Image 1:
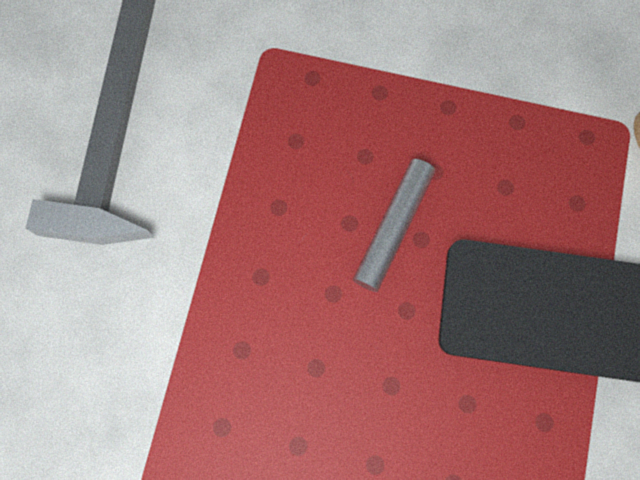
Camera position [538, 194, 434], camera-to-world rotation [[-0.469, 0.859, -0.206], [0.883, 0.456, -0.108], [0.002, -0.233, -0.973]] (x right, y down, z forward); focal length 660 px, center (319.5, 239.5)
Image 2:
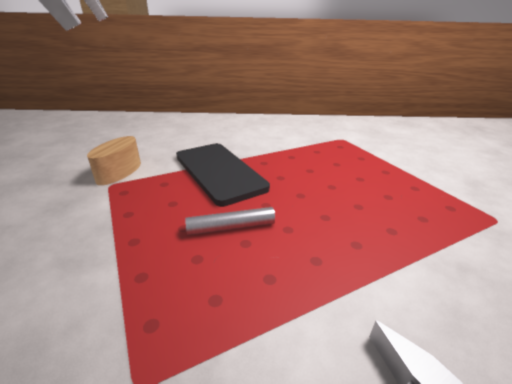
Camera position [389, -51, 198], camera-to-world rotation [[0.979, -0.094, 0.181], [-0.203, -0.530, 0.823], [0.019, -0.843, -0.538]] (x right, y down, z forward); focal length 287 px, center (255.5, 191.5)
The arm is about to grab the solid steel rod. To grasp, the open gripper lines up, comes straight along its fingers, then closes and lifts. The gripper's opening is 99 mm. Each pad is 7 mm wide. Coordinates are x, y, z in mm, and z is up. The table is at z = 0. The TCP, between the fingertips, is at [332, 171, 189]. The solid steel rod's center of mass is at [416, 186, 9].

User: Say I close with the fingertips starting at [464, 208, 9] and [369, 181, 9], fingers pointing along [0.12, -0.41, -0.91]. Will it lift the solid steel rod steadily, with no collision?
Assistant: No
